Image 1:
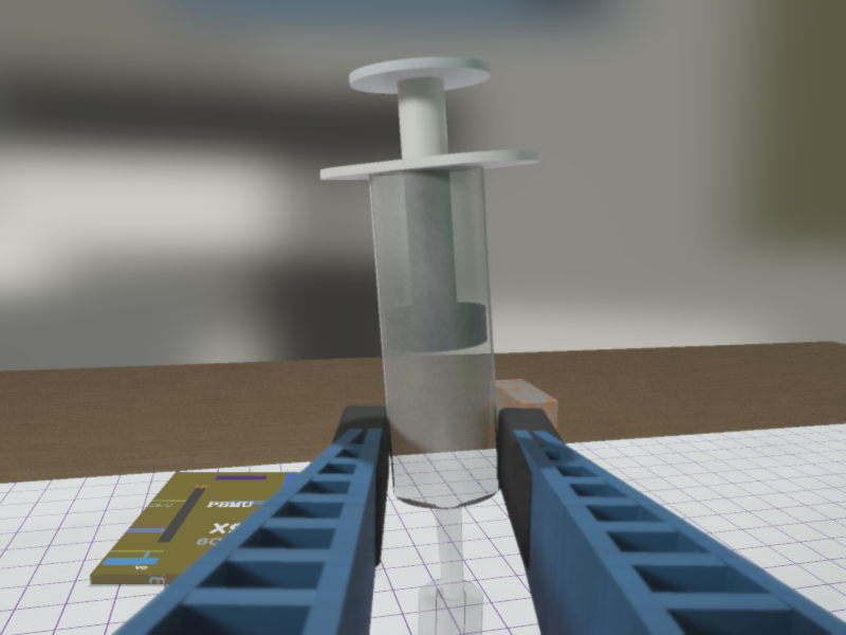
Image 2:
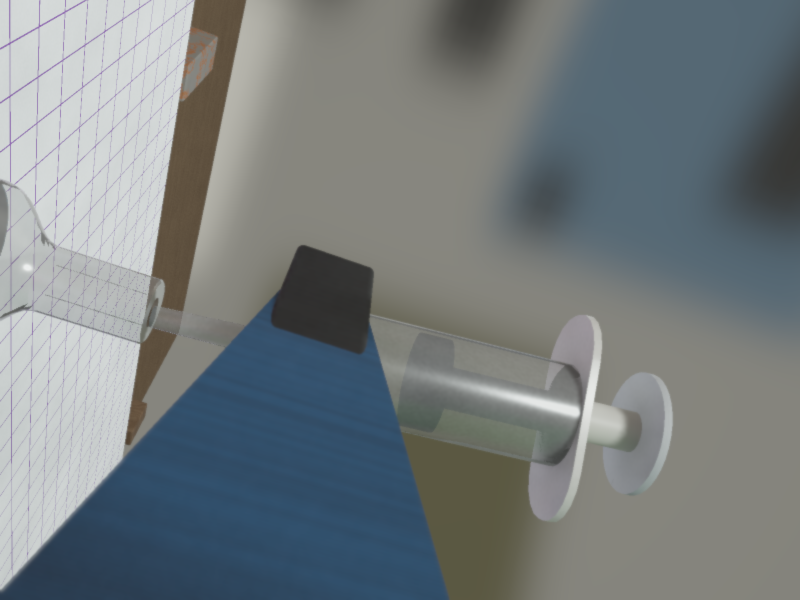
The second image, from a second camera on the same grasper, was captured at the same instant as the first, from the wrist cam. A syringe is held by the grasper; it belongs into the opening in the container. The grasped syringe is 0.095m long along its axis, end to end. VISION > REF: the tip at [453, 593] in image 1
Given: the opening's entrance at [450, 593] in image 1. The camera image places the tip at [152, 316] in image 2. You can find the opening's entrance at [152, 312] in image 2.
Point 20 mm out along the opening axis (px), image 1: [453, 493]
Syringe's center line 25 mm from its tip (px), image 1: [445, 467]
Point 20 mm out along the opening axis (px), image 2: [259, 346]
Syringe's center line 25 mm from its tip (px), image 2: [287, 349]
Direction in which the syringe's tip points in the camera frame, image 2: [-0.96, -0.24, -0.11]
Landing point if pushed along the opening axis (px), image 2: [151, 316]
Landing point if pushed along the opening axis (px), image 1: [453, 594]

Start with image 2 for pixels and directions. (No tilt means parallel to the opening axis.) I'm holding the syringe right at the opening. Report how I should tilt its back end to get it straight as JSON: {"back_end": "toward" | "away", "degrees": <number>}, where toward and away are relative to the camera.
{"back_end": "away", "degrees": 2}

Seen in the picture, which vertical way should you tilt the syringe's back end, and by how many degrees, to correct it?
Down, 4°

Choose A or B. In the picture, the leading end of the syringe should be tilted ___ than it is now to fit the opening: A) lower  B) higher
B

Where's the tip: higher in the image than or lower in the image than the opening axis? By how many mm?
0.7 mm lower

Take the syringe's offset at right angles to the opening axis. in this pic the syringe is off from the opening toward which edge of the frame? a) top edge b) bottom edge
b

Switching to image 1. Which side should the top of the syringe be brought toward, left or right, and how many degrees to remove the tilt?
Right, 5°

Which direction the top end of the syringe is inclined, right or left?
It is inclined to the left.
